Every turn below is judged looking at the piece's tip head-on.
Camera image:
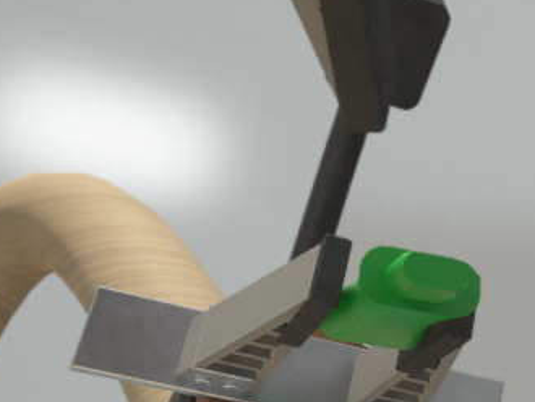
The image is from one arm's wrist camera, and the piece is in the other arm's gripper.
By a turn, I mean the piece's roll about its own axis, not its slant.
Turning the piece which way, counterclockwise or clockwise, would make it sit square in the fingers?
Clockwise
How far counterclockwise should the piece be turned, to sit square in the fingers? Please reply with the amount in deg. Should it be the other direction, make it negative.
-5
